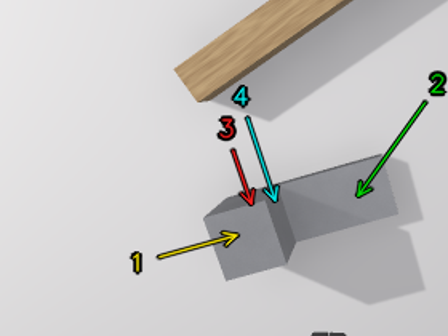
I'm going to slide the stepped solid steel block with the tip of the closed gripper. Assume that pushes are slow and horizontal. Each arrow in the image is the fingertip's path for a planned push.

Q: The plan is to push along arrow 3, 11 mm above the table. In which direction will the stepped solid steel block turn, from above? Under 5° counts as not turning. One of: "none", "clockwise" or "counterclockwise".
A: counterclockwise
